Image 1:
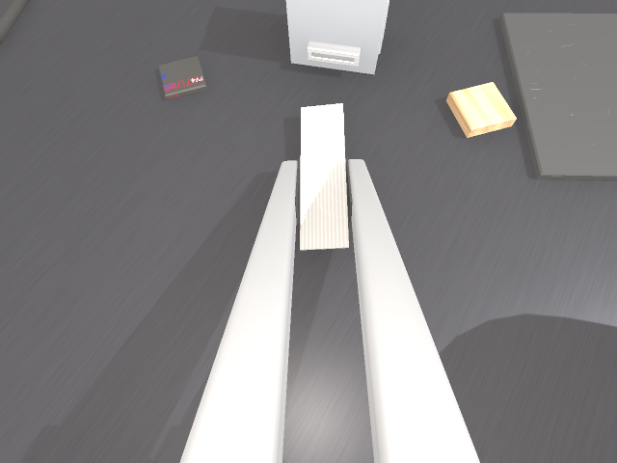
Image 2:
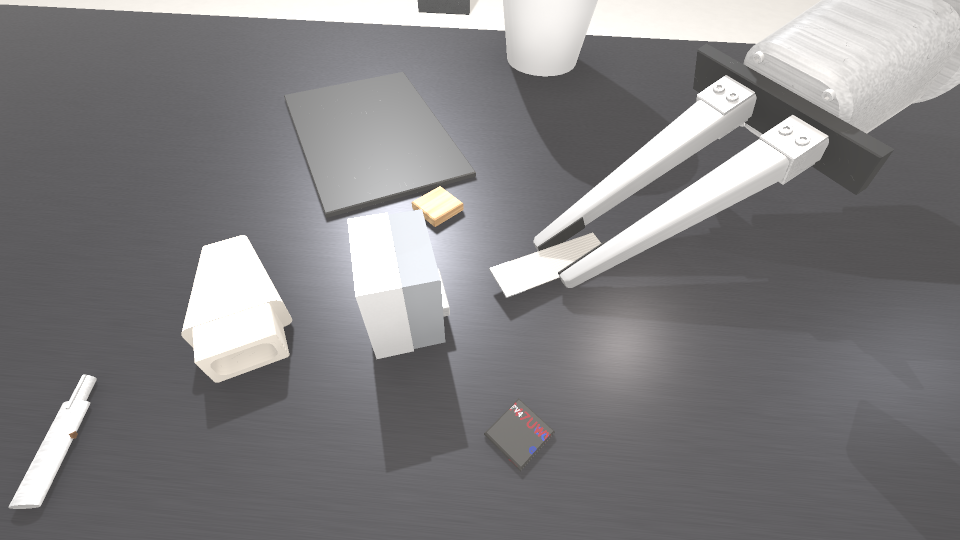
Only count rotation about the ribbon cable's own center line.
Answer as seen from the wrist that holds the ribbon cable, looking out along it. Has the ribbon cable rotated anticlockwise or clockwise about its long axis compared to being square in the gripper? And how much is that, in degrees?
anticlockwise, 6.0 deg

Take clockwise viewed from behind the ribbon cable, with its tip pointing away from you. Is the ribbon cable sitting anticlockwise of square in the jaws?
yes
